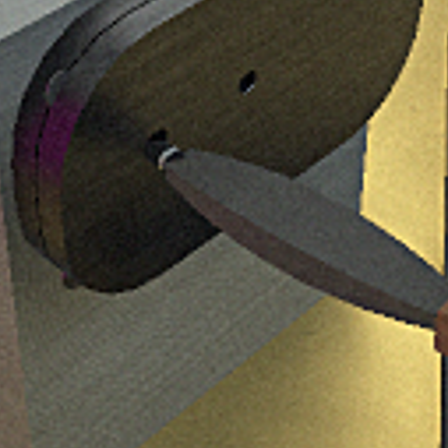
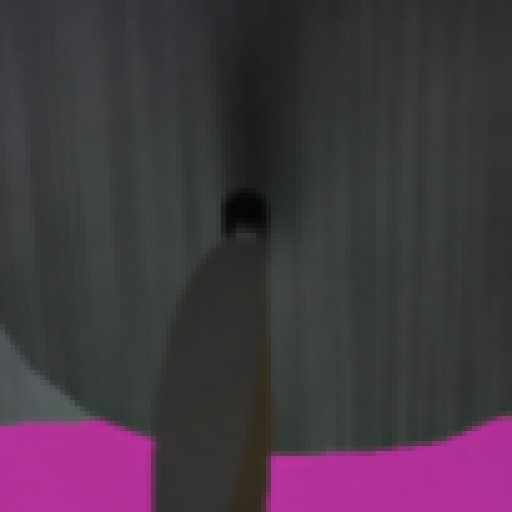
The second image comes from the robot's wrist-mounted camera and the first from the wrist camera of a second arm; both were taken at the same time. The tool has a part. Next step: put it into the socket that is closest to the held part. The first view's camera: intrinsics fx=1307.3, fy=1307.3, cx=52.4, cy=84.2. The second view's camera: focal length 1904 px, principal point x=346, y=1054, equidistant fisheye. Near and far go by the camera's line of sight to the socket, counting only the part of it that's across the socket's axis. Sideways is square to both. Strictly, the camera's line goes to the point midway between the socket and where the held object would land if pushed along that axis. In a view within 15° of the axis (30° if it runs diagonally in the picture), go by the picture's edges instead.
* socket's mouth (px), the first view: x=157, y=140
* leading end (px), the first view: x=150, y=148
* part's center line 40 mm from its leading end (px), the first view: x=407, y=289
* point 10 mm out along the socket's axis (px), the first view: x=213, y=173
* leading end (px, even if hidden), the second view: x=250, y=242
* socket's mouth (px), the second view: x=245, y=218
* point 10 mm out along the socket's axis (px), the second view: x=238, y=282
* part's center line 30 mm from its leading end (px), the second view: x=211, y=468
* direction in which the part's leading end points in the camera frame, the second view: [0.02, -0.72, 0.69]
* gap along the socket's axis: 0.2 mm
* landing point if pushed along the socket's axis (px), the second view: x=250, y=241
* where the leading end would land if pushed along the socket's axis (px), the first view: x=149, y=147
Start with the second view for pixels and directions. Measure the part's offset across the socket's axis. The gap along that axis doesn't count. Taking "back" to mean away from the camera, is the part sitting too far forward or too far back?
too far back
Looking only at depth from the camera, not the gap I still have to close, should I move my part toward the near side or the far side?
Toward the near side.
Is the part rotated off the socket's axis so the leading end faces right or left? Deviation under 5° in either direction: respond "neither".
neither
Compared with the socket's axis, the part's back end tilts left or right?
left
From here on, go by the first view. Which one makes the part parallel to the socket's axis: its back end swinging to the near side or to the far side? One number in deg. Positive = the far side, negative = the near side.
1
